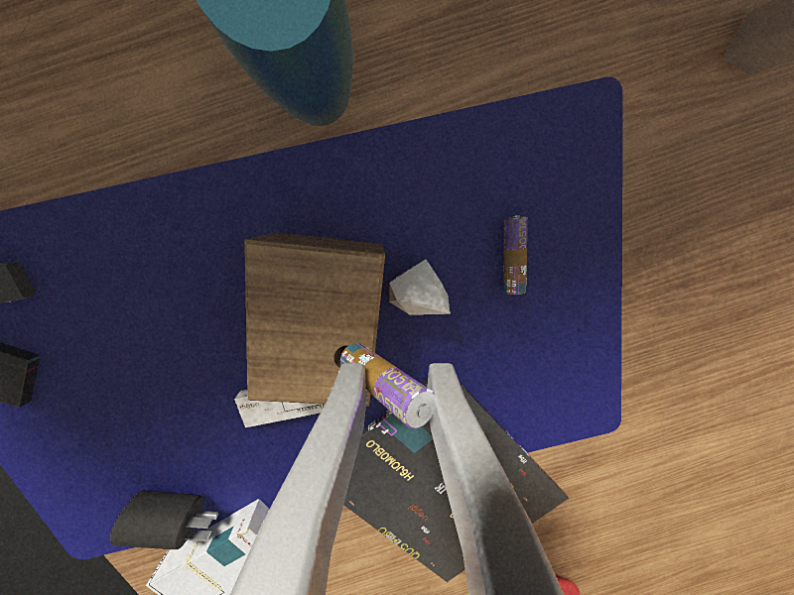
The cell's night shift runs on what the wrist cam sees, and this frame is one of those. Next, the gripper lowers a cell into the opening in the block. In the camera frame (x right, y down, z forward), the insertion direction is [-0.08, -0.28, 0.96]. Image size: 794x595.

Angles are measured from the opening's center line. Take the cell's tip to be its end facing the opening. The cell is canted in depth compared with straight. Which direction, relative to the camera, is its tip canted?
Away from the camera
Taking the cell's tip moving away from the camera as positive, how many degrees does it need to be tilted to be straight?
-8°
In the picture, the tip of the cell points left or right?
left
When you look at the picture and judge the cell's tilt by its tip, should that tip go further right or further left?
The tip should go further right.
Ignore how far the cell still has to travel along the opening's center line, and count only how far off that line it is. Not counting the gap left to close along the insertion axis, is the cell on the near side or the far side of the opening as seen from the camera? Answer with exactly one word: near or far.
near
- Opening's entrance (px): (347, 358)
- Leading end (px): (353, 357)
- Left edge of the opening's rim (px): (333, 356)
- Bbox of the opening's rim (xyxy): [333, 345, 361, 370]
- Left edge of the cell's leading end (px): (339, 358)
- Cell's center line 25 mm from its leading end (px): (382, 379)
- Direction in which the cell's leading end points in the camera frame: [-0.57, -0.19, 0.80]
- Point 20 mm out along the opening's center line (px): (344, 377)
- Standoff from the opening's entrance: 18.3 mm
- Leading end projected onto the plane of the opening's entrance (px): (355, 341)
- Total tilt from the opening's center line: 30°
